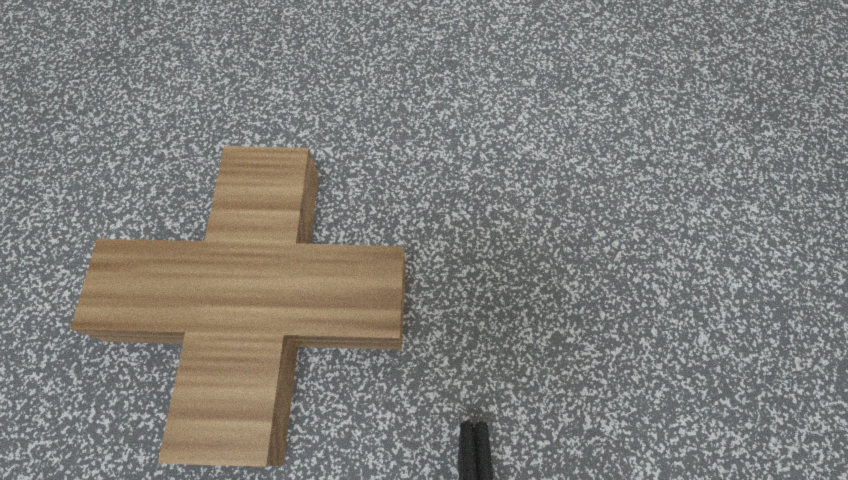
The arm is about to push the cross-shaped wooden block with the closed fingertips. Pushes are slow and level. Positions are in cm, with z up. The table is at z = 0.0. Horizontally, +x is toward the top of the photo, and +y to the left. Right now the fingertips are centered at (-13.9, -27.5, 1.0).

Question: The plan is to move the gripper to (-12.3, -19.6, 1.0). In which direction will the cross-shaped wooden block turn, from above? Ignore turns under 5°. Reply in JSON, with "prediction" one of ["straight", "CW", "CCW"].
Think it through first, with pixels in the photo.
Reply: The push goes from (472, 438) to (191, 376).
In the photo, it goes mostly left.
The center of mass is at (251, 295).
The push's line passes below the center of mass.
Pushing left, below the center of mass, turns it clockwise.
Answer: {"prediction": "CW"}

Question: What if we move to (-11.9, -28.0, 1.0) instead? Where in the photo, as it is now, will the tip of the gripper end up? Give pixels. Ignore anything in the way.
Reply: (485, 361)

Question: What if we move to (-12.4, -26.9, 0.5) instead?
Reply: (448, 382)

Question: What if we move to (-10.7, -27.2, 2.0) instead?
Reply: (459, 311)

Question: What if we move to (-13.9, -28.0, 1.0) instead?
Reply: (491, 438)
